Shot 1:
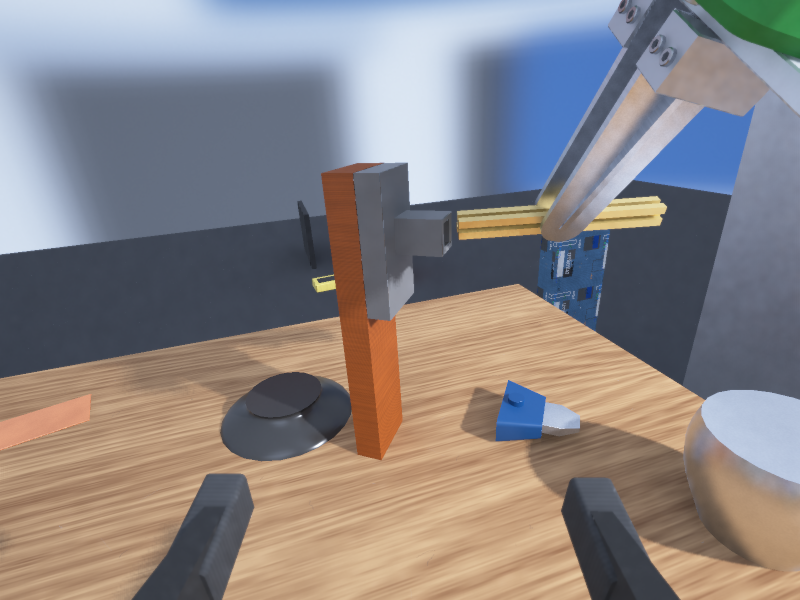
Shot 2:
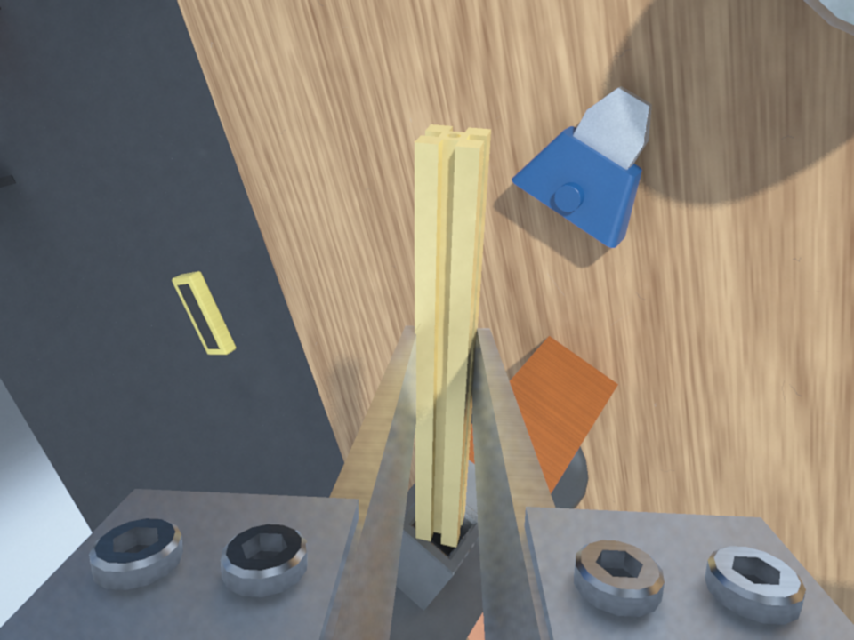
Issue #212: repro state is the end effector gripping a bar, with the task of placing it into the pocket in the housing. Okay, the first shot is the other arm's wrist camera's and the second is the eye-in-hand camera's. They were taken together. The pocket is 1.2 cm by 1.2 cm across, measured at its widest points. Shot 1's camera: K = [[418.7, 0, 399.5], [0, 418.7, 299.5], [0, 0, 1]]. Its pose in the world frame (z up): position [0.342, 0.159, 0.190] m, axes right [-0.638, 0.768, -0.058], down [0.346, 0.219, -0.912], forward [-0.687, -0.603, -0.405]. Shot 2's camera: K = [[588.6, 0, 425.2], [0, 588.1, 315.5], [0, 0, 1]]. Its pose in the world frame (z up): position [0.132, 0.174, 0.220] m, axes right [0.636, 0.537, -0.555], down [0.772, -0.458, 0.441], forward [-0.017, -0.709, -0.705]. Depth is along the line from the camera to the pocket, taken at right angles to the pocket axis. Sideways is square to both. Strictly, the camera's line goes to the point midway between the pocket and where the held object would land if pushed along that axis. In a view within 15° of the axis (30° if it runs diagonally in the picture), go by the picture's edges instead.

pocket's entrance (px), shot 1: (447, 233)
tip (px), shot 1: (457, 225)
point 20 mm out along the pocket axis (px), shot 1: (488, 235)
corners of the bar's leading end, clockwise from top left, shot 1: (456, 211), (459, 222), (458, 239), (456, 228)
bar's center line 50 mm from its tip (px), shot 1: (562, 217)
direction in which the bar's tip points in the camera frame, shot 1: [-1.00, 0.07, 0.04]
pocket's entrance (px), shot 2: (443, 523)
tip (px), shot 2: (440, 525)
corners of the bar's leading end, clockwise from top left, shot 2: (426, 504), (464, 513), (456, 547), (415, 537)
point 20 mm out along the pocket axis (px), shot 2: (470, 484)
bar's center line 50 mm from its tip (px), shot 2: (446, 365)
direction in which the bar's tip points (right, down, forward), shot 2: [-0.01, 0.83, 0.55]
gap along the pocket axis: 0.005 m
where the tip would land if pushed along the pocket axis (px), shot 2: (434, 534)
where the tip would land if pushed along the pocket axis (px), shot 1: (447, 225)
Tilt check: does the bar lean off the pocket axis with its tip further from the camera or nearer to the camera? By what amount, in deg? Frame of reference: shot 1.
nearer, 19°
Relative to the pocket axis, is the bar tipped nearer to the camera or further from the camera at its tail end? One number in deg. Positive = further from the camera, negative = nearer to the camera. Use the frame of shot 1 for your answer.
19
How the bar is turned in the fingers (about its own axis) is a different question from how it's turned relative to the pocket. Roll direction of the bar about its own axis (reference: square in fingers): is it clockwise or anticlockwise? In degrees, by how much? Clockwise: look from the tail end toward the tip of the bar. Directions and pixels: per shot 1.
clockwise, 12°
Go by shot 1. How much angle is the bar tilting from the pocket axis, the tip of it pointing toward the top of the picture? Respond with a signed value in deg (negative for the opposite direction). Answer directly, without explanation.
-6
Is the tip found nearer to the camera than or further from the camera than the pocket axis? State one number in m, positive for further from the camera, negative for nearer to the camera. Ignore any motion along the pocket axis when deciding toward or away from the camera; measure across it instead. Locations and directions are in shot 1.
-0.001
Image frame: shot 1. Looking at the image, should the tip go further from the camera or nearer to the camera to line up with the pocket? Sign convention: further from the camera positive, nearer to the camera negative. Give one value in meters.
0.001
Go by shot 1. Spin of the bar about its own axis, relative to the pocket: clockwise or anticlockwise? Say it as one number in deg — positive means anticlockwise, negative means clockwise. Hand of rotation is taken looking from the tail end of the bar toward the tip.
19
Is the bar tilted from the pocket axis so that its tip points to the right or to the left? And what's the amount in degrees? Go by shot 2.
right, 20°
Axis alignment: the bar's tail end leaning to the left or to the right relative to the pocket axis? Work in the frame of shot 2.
left
